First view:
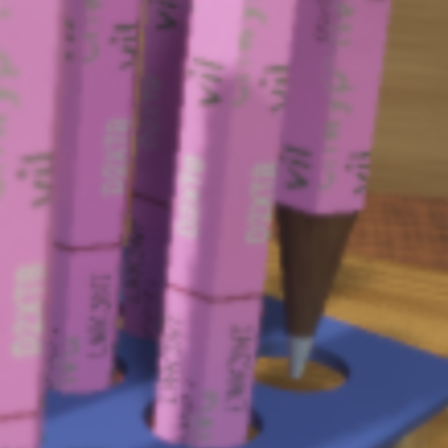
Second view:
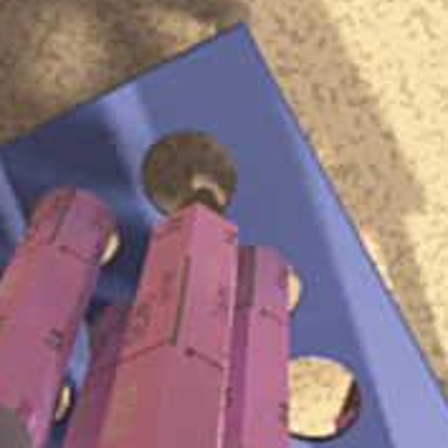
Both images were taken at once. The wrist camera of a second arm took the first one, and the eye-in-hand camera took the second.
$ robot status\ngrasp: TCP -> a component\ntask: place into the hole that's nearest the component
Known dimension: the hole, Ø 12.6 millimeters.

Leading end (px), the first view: [295, 375]
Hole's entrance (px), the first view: [293, 366]
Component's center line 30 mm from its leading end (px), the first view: [328, 111]
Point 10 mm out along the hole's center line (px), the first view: [303, 282]
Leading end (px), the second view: [206, 185]
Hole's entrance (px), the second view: [187, 176]
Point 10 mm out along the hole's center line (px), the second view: [182, 203]
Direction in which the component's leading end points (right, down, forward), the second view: [0.14, -0.24, 0.96]
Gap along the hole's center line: 0 mm
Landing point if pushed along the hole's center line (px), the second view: [206, 184]
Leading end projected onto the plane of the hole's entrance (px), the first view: [295, 376]
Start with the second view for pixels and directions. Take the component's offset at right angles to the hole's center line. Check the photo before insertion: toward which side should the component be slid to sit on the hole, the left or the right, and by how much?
The left, 3 mm
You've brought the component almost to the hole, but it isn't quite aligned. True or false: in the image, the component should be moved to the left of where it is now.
True
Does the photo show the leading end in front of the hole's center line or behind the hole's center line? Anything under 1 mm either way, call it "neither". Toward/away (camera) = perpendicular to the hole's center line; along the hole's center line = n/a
neither
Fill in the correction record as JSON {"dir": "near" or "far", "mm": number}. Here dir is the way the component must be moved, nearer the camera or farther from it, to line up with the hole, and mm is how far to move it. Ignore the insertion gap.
{"dir": "near", "mm": 1}
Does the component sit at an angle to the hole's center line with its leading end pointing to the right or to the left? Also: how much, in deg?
0°
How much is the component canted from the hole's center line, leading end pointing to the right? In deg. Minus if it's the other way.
0
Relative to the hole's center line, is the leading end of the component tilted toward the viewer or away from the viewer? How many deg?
0°
